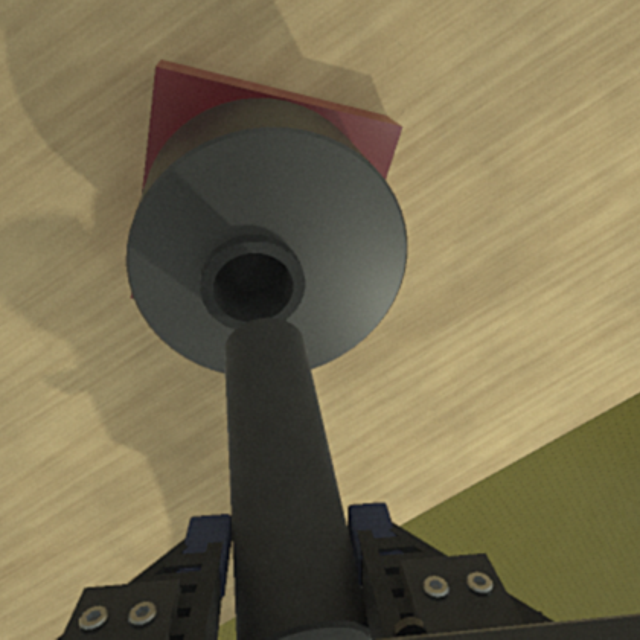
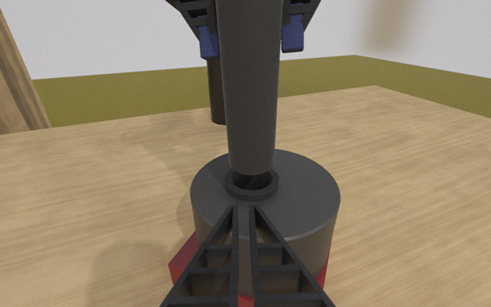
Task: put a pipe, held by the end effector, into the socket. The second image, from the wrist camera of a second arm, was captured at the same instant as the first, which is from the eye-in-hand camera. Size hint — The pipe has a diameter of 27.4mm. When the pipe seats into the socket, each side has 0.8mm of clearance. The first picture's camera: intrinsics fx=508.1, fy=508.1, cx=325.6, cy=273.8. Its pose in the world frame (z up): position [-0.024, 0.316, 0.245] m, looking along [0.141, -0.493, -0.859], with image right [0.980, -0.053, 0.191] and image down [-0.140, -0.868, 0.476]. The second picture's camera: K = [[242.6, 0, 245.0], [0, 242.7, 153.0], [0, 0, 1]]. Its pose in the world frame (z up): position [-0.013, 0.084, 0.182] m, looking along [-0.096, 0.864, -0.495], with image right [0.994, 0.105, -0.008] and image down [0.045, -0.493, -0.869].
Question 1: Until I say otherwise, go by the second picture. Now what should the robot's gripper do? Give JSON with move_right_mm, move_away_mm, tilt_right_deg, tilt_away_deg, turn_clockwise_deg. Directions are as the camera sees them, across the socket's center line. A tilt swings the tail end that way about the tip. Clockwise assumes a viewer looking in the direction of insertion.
{"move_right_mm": 0.0, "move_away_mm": 11.9, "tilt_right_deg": 1, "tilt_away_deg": 6, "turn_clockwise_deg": 0}

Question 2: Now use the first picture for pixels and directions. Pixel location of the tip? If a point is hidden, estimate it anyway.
[265, 349]

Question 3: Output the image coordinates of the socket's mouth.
[253, 288]

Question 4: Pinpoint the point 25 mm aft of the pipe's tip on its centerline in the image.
[273, 406]

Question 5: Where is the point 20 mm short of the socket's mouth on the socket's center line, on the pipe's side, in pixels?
[258, 319]

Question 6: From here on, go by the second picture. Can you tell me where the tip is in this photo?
[251, 160]

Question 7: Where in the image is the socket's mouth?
[251, 177]

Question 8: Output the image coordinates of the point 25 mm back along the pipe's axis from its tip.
[251, 124]

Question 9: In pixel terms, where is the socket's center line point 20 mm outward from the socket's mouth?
[251, 152]

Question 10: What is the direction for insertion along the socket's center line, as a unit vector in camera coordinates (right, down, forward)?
[0.01, 0.87, 0.49]

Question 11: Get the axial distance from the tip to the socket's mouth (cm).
2.09 cm

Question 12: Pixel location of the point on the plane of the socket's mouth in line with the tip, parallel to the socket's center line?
[251, 187]

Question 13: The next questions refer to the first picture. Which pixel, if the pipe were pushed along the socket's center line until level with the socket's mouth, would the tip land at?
[260, 315]
